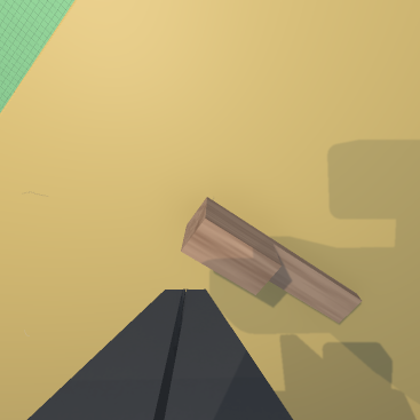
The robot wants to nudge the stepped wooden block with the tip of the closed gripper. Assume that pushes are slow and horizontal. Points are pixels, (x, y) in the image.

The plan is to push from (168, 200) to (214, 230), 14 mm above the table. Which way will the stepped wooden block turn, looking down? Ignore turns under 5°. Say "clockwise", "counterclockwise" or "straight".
straight
